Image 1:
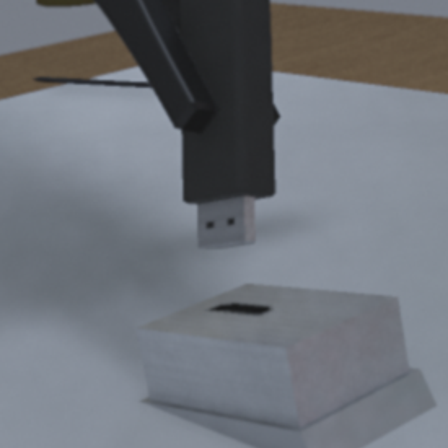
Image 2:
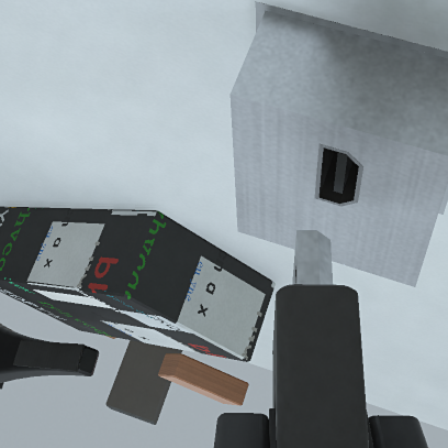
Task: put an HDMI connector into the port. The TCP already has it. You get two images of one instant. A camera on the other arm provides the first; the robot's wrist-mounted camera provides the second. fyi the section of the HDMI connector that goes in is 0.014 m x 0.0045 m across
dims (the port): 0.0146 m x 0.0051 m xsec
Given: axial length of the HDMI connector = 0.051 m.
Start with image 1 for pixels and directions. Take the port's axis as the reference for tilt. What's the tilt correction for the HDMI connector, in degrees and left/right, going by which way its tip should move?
9° right
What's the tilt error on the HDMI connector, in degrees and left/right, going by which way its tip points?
9° left
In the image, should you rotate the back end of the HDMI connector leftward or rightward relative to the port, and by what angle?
Leftward, 9°
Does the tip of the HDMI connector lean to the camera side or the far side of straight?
It leans to the camera side, by 18°.
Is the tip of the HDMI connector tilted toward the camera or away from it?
toward
